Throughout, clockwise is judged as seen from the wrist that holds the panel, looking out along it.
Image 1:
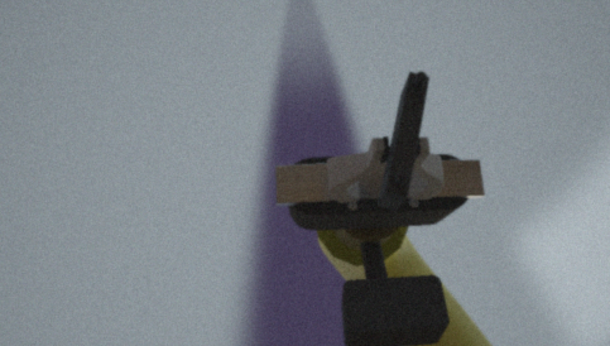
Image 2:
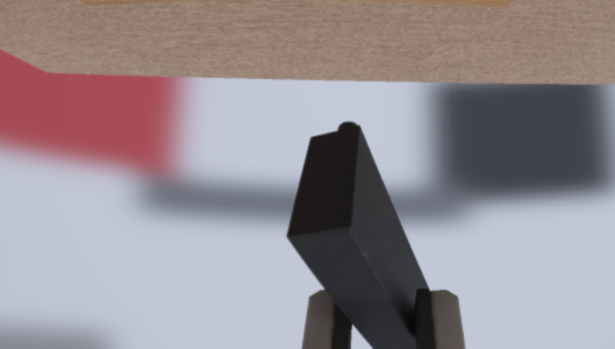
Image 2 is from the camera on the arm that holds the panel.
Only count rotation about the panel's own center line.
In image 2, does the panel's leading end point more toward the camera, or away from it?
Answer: away

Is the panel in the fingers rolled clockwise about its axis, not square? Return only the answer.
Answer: no

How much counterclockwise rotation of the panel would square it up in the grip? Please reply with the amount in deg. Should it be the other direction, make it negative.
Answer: -17
